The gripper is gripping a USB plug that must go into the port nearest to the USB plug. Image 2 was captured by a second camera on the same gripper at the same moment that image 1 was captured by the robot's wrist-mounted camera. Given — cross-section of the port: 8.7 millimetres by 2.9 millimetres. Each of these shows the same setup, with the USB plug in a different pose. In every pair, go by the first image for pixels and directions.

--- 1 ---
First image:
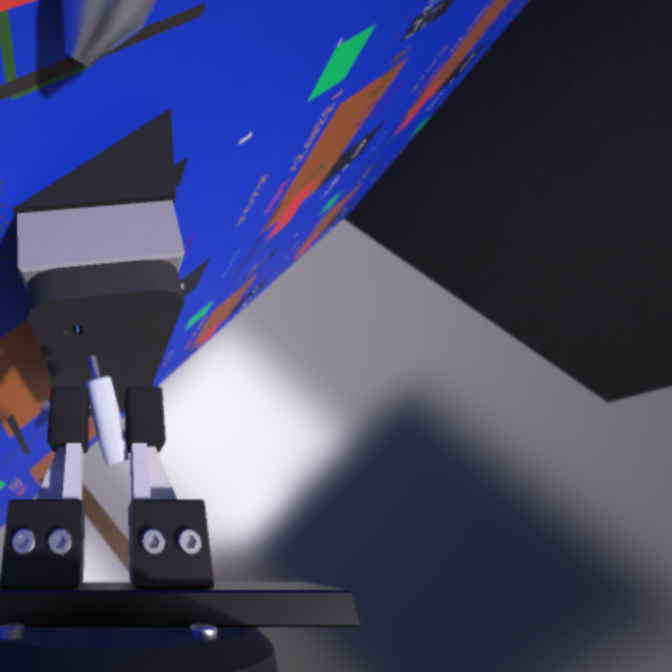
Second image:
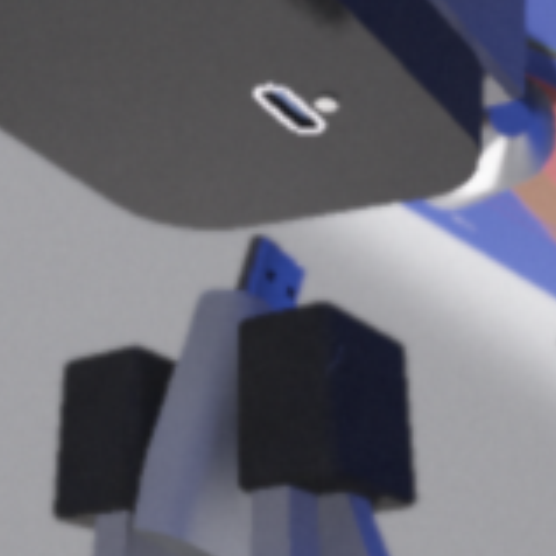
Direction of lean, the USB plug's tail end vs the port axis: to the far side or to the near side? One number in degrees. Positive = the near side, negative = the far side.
-4.8
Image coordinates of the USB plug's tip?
(92, 359)
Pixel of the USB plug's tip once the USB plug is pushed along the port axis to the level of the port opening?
(88, 321)

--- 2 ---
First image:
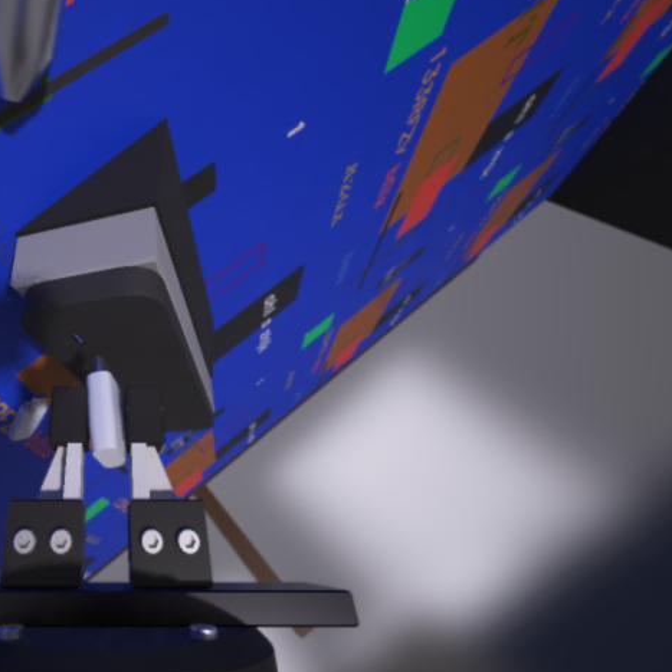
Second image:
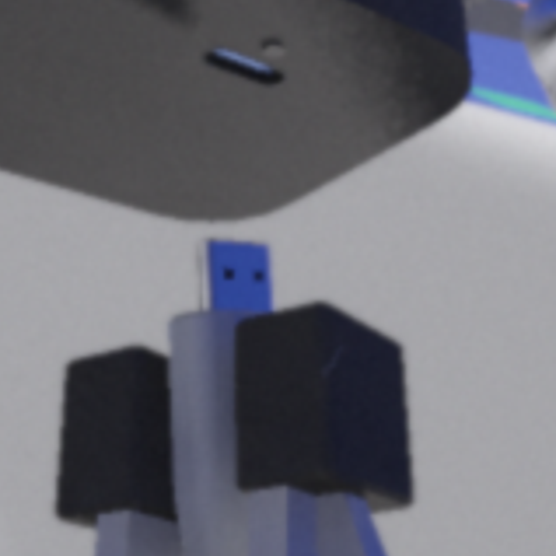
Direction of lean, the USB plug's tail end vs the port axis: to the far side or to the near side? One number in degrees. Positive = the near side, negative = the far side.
11.9
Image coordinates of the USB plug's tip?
(101, 362)
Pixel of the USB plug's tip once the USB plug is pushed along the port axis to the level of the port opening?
(102, 327)

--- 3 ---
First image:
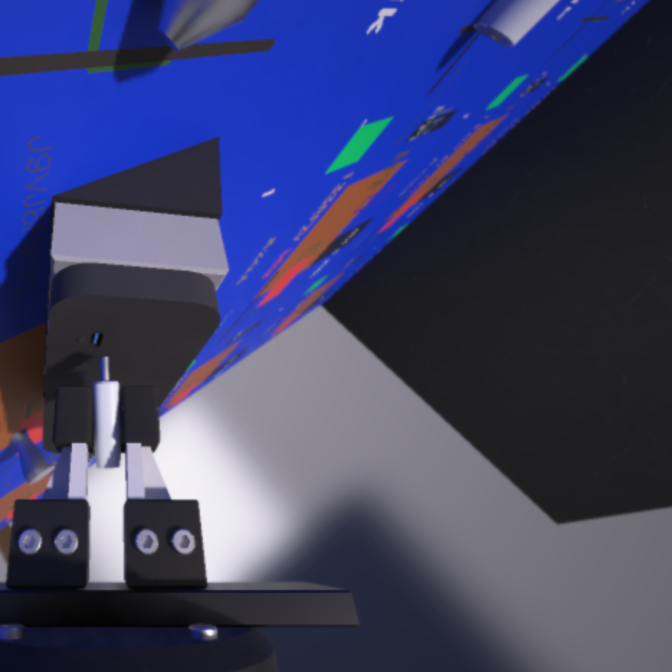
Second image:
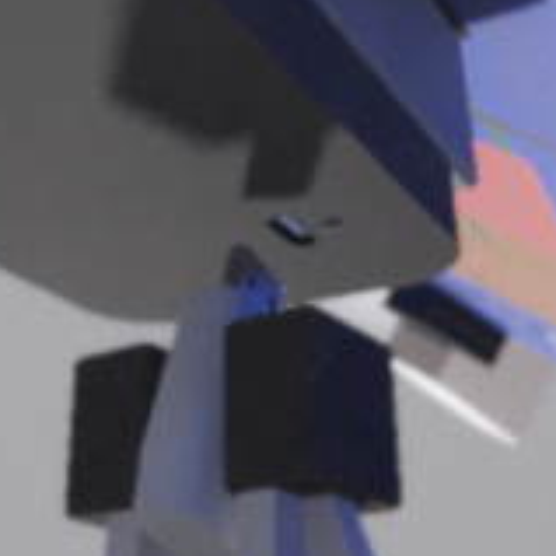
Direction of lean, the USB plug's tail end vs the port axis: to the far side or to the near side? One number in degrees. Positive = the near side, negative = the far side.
-20.9
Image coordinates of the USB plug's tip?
(104, 357)
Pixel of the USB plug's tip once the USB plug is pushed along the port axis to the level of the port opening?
(104, 344)

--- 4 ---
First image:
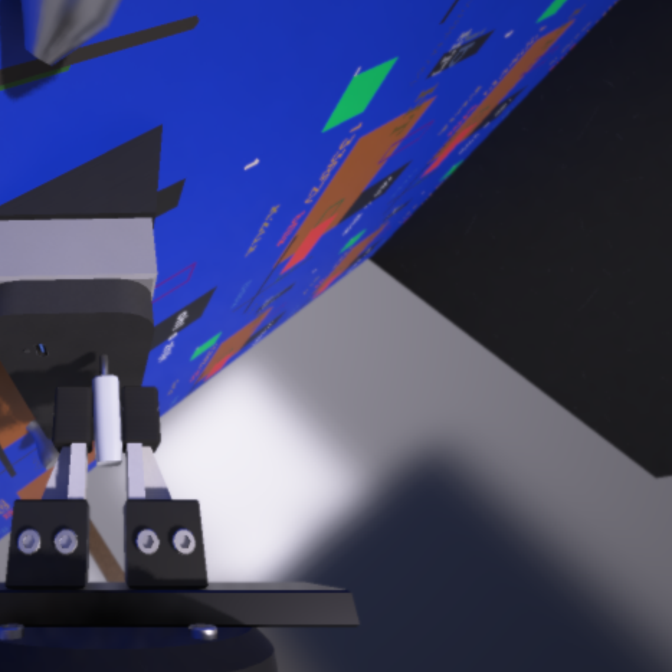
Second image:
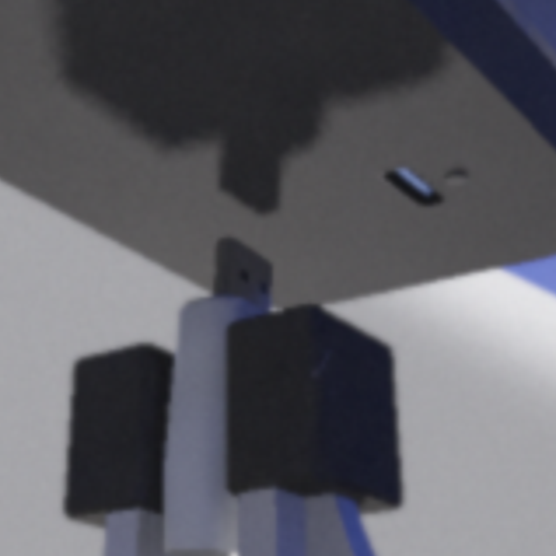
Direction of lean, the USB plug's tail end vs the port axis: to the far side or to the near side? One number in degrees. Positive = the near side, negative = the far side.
-1.2
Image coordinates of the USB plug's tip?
(103, 359)
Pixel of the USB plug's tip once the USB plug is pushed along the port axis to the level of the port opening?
(103, 350)

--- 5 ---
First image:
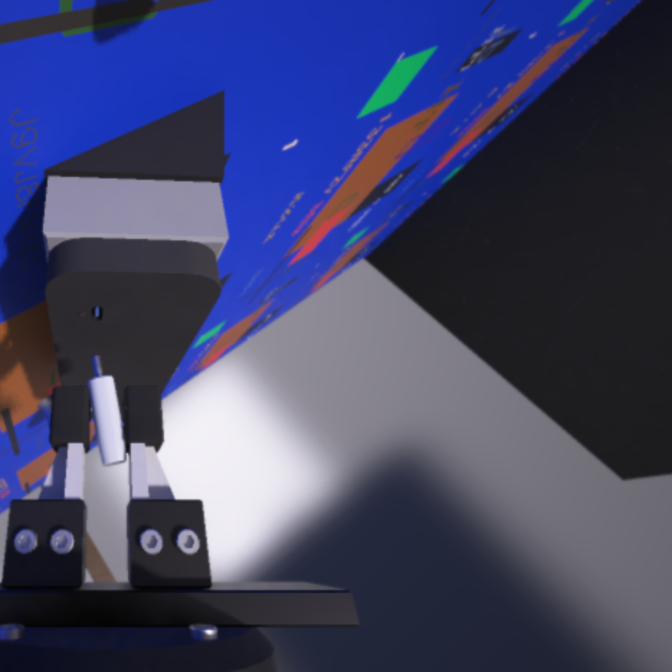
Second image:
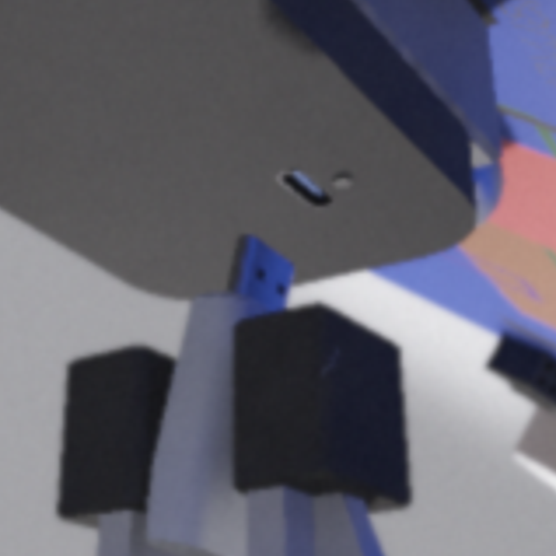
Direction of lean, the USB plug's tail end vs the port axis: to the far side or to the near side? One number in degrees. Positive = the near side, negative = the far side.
-3.0
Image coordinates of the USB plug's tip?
(96, 359)
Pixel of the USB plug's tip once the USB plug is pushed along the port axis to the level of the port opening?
(96, 326)

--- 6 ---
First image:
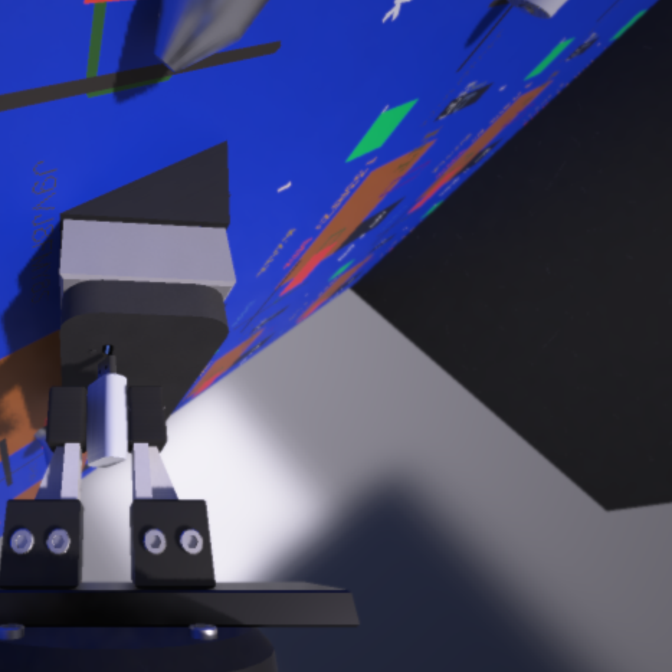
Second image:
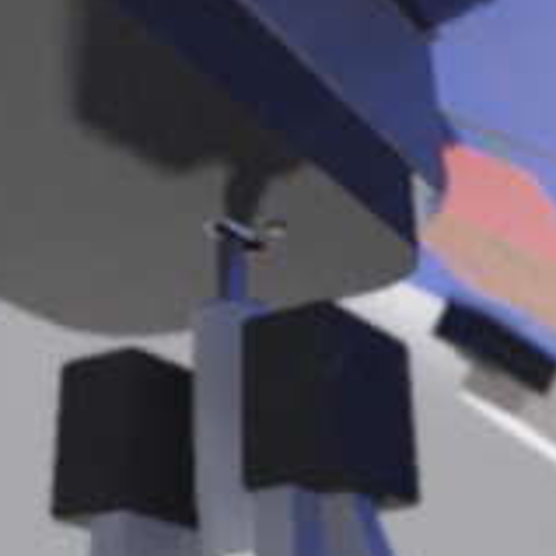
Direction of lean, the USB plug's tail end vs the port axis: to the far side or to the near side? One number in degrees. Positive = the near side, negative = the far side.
2.5
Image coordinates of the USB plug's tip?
(106, 360)
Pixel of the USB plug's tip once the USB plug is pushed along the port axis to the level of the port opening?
(106, 353)
